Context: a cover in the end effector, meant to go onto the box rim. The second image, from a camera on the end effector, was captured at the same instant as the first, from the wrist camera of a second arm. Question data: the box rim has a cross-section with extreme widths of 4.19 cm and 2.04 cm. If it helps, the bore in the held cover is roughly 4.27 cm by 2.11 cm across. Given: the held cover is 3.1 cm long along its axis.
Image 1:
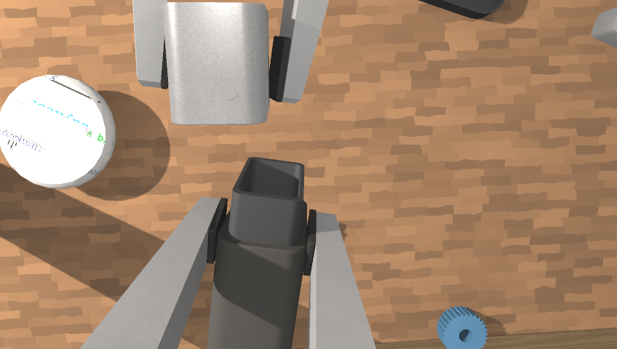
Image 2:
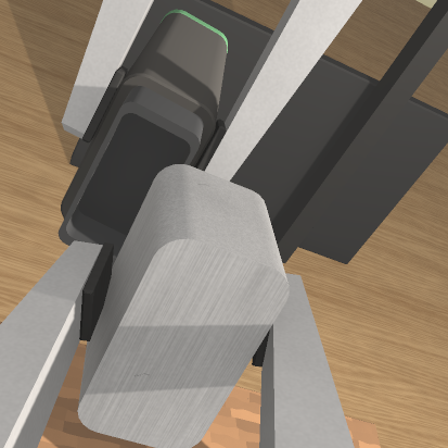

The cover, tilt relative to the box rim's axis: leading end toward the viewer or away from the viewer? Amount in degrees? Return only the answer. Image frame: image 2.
Toward, 1°
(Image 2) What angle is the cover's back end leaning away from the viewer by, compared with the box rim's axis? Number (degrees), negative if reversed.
1
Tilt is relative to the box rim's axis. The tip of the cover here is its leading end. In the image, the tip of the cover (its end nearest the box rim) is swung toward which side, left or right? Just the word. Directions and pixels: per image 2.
left
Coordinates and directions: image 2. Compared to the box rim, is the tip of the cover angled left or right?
Left.
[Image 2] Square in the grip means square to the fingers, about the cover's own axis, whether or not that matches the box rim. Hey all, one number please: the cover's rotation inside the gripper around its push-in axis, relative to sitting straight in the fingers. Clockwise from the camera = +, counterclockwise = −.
18°
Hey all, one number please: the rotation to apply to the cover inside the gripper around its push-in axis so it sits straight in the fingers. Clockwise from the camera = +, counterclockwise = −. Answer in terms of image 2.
-18°
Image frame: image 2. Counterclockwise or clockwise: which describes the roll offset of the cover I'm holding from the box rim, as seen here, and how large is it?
Counterclockwise, 3°.
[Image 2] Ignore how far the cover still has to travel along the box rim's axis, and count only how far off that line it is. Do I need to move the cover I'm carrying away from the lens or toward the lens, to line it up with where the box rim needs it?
I need to move it toward the lens.
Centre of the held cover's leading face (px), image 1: (226,111)
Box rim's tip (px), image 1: (272,176)
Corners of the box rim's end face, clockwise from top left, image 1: (249,156), (304,163), (303,202), (230,192)
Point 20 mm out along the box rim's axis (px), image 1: (280,114)
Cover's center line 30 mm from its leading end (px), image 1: (222,10)
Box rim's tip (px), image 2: (126,190)
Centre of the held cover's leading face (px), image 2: (176,265)
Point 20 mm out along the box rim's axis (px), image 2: (111,226)
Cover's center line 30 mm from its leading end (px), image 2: (180,352)
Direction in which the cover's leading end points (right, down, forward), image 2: [-0.11, -0.48, 0.87]
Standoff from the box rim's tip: 18.2 mm
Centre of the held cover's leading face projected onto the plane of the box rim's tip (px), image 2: (183,229)
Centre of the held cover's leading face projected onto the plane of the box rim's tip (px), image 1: (221,167)
